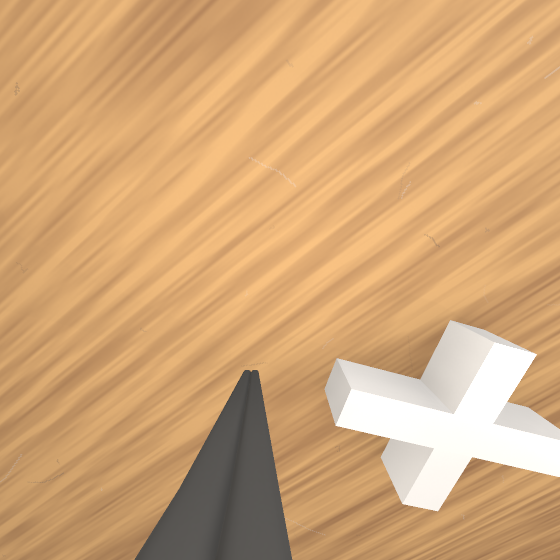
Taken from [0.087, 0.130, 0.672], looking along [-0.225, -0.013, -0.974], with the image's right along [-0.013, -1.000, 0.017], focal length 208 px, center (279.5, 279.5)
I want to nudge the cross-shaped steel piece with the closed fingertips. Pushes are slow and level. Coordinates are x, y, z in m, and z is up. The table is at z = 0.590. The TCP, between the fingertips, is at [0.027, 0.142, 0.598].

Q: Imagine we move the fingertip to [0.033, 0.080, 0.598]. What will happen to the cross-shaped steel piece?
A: It slides, and turns clockwise by about 15° (seen from above).

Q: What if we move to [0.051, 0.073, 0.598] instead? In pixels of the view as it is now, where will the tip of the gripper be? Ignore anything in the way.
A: [425, 325]
